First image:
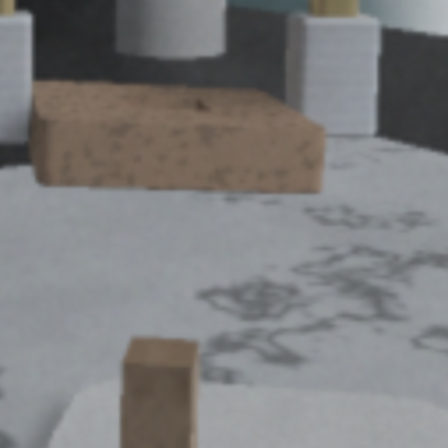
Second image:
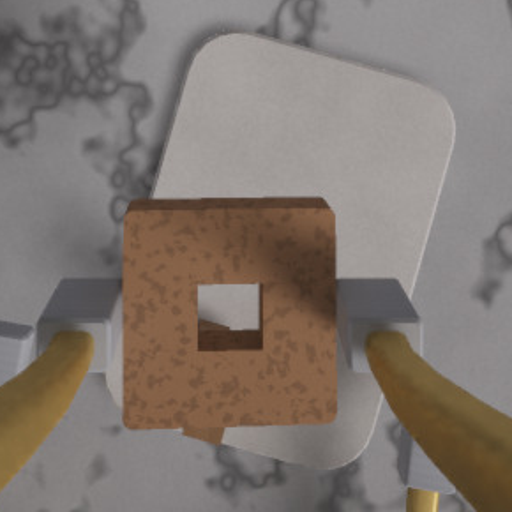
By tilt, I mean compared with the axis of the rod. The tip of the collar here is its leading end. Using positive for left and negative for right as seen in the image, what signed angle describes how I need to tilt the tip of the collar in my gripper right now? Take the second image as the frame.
-3°

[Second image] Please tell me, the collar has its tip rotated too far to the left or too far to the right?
Too far to the left.

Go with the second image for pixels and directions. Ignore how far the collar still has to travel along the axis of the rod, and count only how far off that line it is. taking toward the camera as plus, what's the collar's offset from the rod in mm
+26 mm

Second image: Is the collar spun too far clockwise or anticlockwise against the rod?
anticlockwise

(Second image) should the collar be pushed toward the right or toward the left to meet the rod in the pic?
toward the left

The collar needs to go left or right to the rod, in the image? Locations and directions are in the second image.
Left

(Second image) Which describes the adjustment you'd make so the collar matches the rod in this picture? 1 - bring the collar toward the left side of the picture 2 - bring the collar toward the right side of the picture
1
